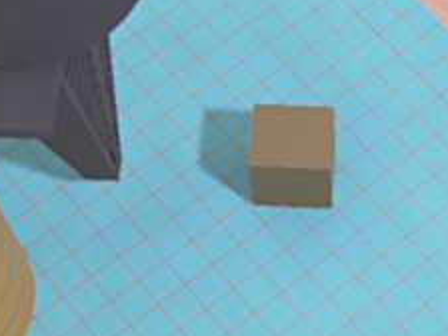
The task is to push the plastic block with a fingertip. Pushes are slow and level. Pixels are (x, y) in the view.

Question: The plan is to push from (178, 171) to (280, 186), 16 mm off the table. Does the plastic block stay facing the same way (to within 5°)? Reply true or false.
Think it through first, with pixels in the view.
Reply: In the view, it goes mostly right.
The center of mass is at (293, 157).
The push's line passes below the center of mass.
Pushing right, below the center of mass, turns it counterclockwise.
Answer: false
